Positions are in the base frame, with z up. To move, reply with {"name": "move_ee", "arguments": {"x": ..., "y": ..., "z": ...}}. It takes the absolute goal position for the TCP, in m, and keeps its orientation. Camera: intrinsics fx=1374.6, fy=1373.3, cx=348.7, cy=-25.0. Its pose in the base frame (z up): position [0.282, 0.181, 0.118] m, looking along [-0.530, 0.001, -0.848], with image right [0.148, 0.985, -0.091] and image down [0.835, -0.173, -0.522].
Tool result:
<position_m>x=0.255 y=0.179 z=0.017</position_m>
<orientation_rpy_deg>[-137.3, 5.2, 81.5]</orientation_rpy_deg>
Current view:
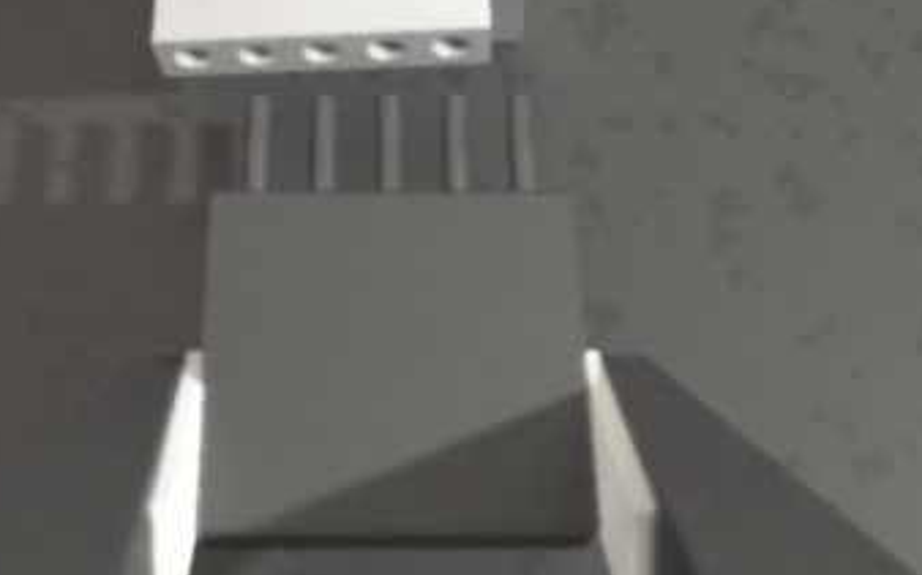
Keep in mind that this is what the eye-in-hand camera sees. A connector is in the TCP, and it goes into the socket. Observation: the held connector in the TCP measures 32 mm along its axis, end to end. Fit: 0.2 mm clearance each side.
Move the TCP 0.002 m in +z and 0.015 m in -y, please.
{"name": "move_ee", "arguments": {"x": 0.255, "y": 0.164, "z": 0.019}}

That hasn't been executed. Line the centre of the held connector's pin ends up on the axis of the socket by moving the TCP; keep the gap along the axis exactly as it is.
{"name": "move_ee", "arguments": {"x": 0.254, "y": 0.174, "z": 0.020}}
